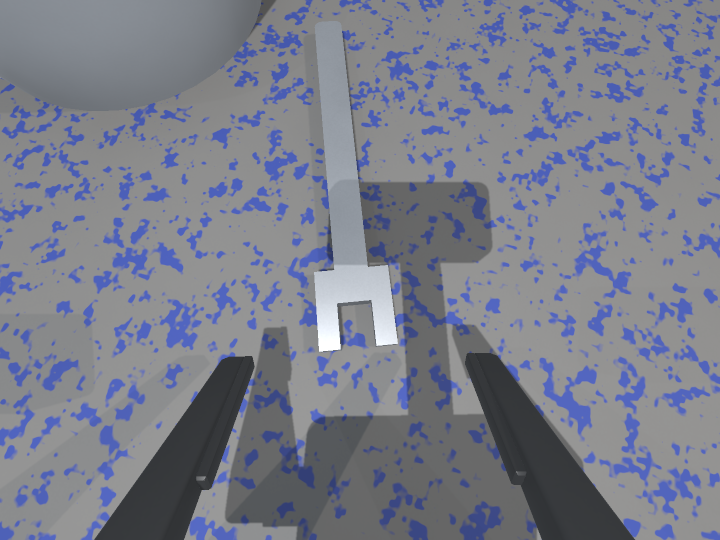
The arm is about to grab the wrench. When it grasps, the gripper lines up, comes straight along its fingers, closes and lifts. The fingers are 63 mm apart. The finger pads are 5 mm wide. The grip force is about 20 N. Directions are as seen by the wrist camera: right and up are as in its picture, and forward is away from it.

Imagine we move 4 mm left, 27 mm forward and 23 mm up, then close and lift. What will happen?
It slips out as the fingers close.

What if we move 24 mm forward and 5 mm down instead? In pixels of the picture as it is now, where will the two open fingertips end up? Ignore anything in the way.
(274, 357) and (444, 354)

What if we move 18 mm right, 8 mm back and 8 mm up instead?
(309, 338) and (539, 335)

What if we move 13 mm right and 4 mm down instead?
(296, 373) and (508, 370)
